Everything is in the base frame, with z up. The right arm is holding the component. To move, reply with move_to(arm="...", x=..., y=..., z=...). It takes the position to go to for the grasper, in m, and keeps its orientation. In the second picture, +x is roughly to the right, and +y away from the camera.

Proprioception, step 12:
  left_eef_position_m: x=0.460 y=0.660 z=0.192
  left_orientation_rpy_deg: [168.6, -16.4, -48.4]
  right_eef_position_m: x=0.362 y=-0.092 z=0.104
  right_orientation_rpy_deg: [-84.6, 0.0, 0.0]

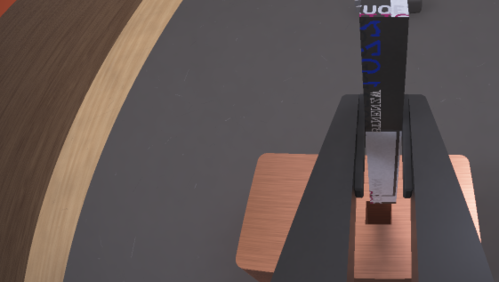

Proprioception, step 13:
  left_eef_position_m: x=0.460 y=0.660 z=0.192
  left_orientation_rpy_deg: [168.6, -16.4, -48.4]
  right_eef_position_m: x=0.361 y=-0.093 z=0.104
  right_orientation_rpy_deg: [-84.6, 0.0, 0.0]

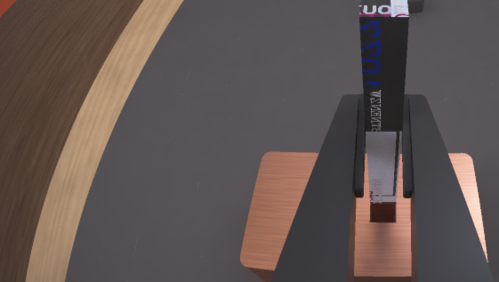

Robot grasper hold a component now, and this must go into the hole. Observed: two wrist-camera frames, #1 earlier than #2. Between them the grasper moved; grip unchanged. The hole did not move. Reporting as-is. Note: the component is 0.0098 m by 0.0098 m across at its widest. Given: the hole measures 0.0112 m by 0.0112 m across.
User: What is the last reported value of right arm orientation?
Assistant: [-84.6, 0.0, 0.0]
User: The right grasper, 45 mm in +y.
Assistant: move_to(arm="right", x=0.361, y=-0.048, z=0.104)
